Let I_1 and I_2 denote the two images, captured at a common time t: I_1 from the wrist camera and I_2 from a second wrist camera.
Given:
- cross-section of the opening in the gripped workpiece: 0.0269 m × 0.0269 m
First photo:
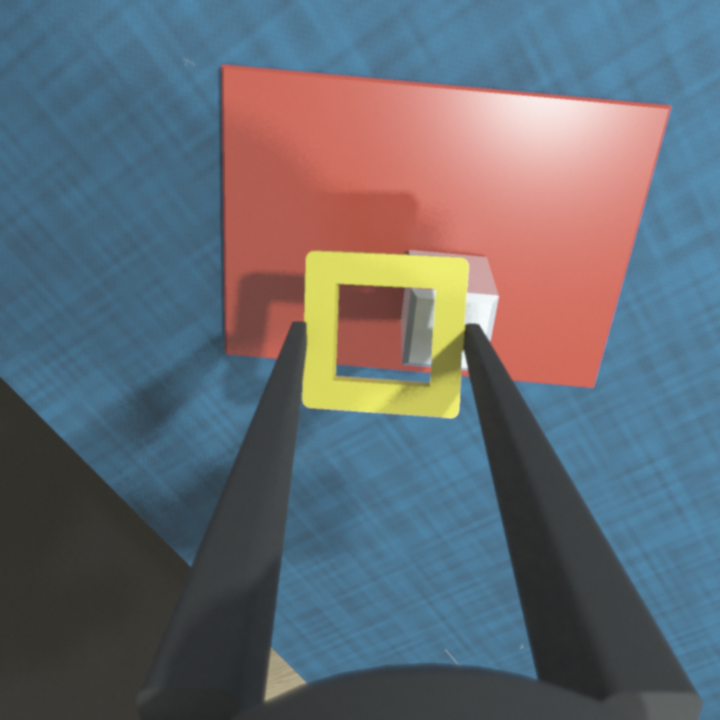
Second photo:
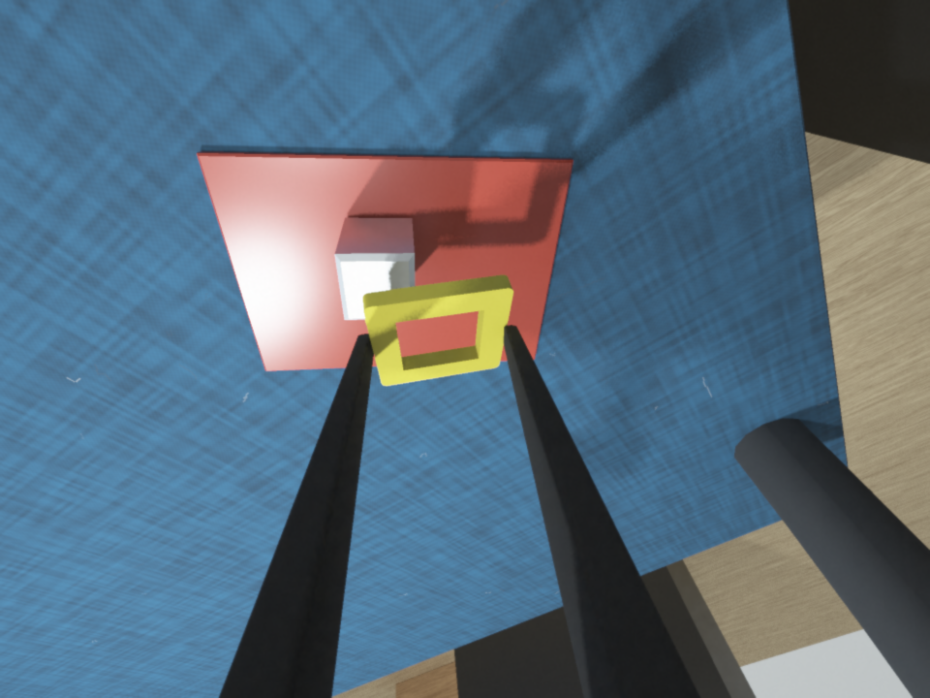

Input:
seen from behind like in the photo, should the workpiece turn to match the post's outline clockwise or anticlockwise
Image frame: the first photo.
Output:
clockwise
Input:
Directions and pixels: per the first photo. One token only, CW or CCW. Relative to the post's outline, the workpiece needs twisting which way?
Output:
CW
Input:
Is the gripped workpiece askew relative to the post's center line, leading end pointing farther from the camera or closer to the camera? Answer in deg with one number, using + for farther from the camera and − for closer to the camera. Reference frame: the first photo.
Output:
18
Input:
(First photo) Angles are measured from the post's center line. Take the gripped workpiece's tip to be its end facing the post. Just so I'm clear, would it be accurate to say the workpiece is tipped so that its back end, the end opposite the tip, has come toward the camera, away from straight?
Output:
Yes
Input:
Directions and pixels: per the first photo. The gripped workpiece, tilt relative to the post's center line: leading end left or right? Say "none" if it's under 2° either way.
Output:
Right
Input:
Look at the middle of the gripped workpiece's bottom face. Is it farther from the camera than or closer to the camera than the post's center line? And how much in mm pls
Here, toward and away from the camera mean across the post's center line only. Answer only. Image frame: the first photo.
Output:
Closer, 9.4 mm
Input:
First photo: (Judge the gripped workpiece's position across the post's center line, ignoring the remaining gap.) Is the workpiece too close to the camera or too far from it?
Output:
Too close
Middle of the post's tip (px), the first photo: (449, 334)
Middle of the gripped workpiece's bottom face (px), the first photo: (384, 332)
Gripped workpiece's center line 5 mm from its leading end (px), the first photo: (383, 335)
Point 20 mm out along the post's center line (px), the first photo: (453, 366)
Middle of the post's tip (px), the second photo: (377, 290)
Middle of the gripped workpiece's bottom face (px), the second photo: (438, 328)
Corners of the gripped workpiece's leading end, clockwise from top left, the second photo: (360, 292), (508, 273), (495, 354), (380, 372)
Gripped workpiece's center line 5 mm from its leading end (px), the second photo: (440, 340)
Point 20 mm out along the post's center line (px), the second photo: (375, 323)
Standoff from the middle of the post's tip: 15.0 mm
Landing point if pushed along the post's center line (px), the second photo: (434, 304)
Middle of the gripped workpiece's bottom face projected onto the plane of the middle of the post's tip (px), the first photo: (385, 309)
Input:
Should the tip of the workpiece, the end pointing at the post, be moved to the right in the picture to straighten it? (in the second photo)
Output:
Yes
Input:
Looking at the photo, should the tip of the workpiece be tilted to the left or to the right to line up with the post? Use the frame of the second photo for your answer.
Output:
To the right.
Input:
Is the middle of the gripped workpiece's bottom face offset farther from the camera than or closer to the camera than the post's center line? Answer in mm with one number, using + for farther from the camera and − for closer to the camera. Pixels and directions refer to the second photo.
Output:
5.9
